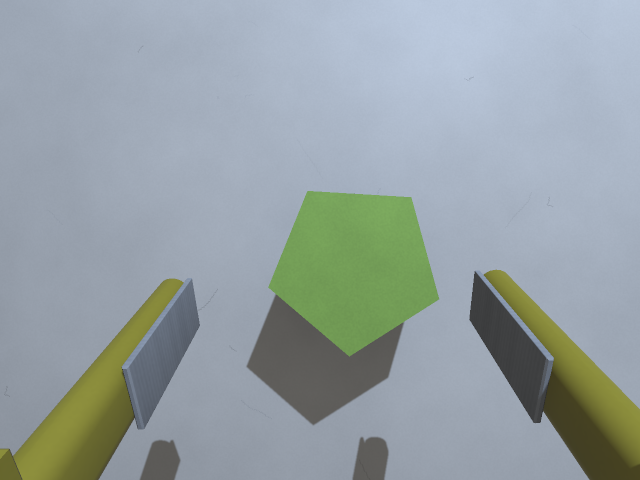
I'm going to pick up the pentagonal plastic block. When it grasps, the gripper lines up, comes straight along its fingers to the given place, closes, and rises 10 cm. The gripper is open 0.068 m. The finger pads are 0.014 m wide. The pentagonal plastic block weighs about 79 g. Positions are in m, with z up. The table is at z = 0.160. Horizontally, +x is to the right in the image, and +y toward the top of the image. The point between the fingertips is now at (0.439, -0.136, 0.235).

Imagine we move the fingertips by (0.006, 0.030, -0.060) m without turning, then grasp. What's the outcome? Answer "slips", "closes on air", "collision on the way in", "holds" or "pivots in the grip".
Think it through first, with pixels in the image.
Open fingertips: (264, 215) and (432, 210)
Their height above the table: 0.014 m
Way in: clear.
The fingers overlap it by 0.034 m from their tips.
Width at the pads: 0.049 m
Once gripped, the pads press on it about 20° from head-on.
Weight: about 79 g
Center of mass: (351, 266)
The pads can hold that.
Answer: holds
